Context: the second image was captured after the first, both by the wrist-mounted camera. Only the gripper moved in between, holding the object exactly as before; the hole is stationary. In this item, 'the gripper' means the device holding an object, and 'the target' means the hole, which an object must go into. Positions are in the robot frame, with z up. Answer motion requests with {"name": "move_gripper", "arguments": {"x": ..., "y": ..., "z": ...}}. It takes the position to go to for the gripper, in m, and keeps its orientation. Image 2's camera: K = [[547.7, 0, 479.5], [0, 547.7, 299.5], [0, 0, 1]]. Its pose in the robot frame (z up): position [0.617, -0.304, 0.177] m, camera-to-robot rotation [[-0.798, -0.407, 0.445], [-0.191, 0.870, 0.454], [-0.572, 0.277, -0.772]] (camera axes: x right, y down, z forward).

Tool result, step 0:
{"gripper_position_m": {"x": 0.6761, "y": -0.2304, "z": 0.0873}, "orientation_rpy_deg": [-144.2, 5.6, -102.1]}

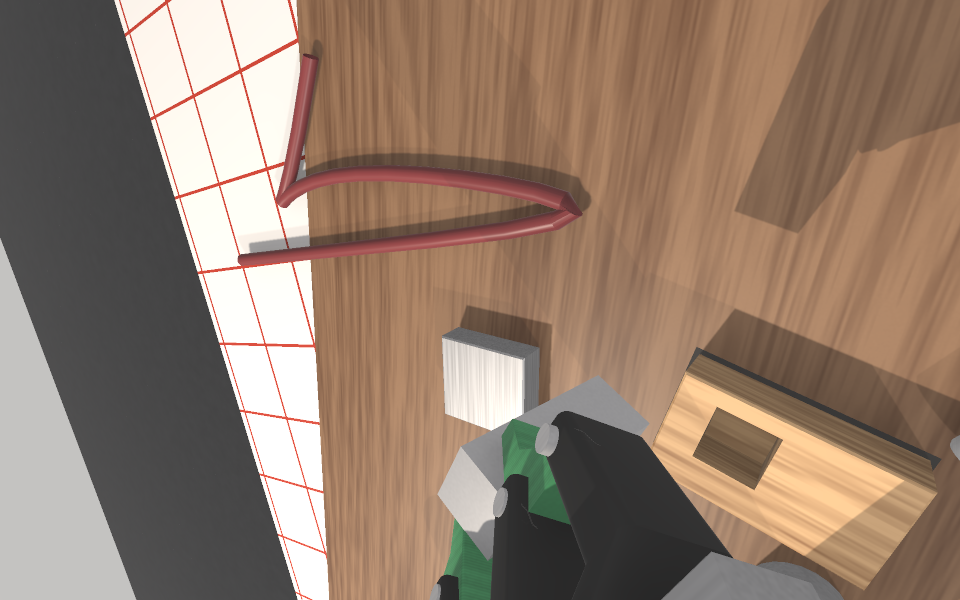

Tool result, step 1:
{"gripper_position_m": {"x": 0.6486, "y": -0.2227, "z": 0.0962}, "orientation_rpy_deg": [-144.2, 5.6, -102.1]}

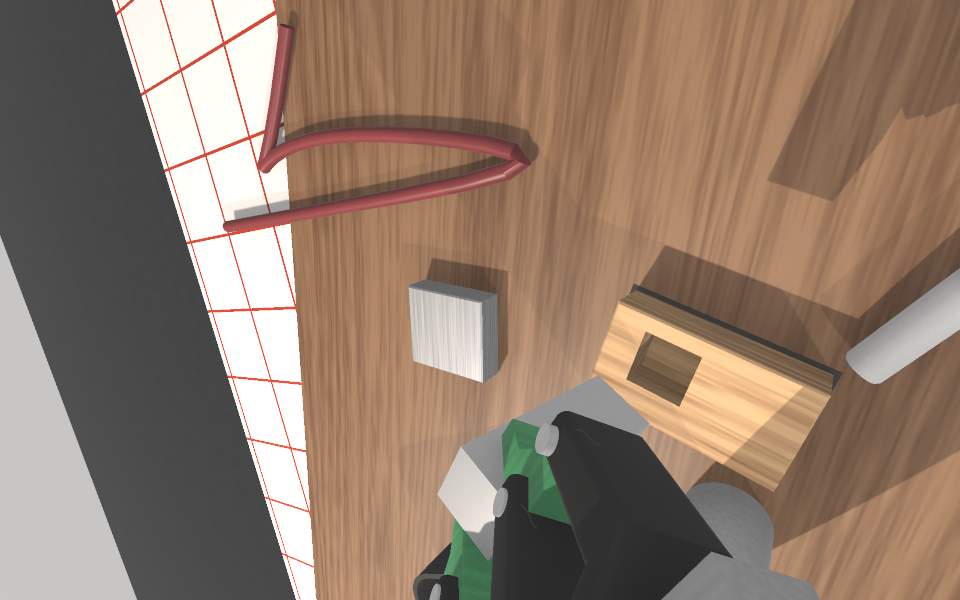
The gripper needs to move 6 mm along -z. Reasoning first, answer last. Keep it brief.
Now at {"x": 0.6486, "y": -0.2227, "z": 0.0962}
Move by {"x": 0.0000, "y": 0.0000, "z": -0.0060}
x: 0.6486 + 0.0000 = 0.6486
y: -0.2227 + 0.0000 = -0.2227
z: 0.0962 - 0.0060 = 0.0902
So: {"name": "move_gripper", "arguments": {"x": 0.6486, "y": -0.2227, "z": 0.0902}}
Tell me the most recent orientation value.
[-144.2, 5.6, -102.1]
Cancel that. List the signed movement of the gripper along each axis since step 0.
{"x": -0.0275, "y": 0.0077, "z": 0.0089}
